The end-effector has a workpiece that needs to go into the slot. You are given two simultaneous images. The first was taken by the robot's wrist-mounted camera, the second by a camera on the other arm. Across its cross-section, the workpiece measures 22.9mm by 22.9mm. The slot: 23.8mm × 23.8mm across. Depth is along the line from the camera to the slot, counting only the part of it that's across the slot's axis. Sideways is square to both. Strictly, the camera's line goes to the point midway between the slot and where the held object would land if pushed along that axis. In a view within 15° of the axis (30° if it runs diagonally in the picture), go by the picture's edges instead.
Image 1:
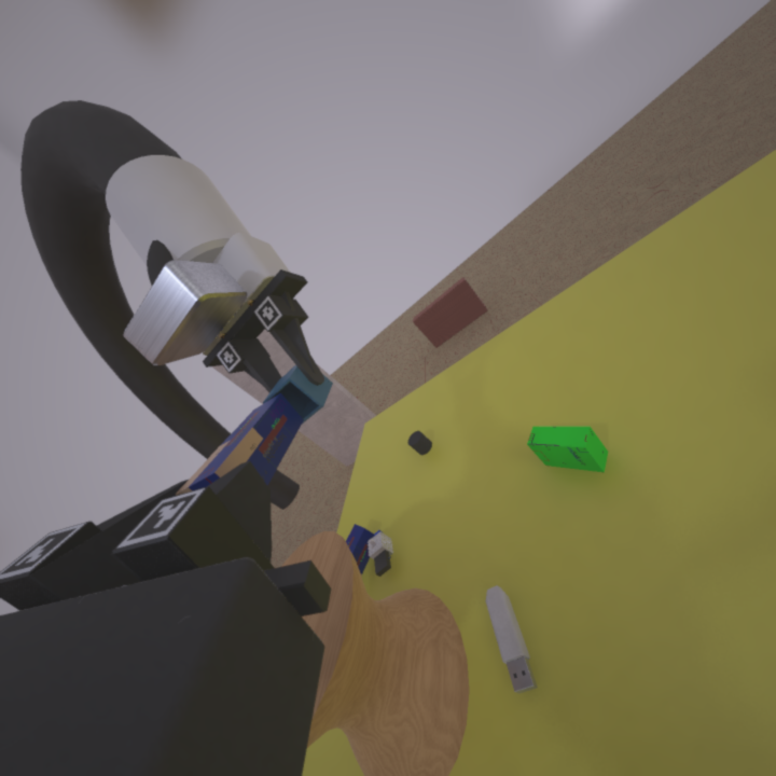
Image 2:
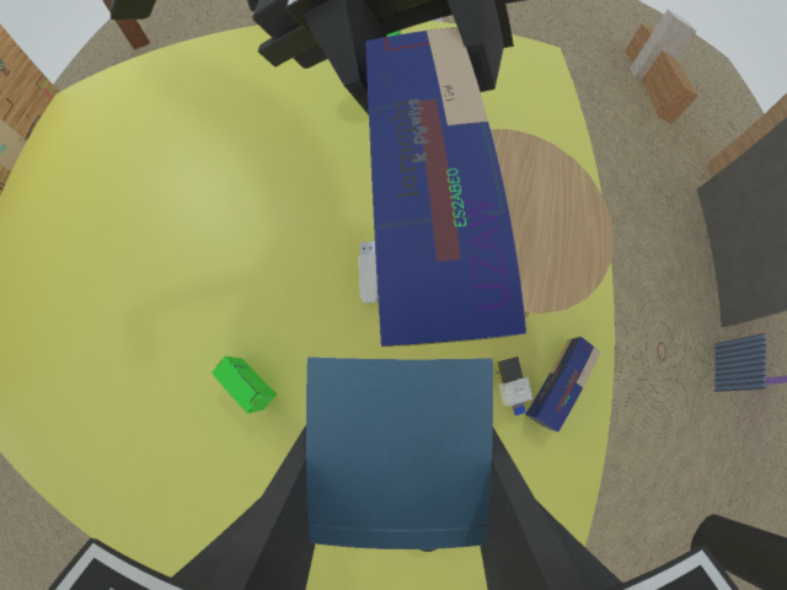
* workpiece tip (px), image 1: (279, 414)
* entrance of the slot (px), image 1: (292, 404)
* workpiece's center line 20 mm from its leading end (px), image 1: (266, 432)
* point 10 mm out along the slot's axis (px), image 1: (287, 413)
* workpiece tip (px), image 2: (454, 341)
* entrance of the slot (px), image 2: (399, 362)
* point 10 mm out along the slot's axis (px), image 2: (400, 310)
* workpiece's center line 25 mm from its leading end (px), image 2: (441, 217)
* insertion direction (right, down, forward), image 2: [-0.01, 0.97, -0.23]
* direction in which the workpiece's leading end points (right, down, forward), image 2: [0.07, 0.98, -0.17]
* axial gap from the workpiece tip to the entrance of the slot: 3.8 mm
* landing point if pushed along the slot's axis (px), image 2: (454, 361)
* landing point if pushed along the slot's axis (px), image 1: (281, 411)

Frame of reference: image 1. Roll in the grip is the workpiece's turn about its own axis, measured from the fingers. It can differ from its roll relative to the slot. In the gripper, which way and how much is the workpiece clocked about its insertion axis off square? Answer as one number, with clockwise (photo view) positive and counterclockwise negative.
-11°

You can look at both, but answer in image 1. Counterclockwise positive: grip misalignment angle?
+11°

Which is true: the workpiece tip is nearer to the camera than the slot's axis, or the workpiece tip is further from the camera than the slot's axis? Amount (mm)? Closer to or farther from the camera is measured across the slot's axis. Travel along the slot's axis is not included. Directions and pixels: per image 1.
9.5 mm further

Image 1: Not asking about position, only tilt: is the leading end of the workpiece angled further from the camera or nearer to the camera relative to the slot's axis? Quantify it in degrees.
5 degrees further

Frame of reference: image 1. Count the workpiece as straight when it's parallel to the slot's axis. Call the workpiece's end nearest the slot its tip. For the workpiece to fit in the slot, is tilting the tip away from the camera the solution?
No

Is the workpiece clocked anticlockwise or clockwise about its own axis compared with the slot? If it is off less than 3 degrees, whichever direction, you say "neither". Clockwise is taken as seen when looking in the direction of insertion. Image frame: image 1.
clockwise

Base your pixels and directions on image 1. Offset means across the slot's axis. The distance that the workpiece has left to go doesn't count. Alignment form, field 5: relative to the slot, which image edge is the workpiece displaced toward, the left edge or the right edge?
Left edge

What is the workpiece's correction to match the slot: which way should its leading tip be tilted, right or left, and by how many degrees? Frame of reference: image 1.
Left, 3 degrees
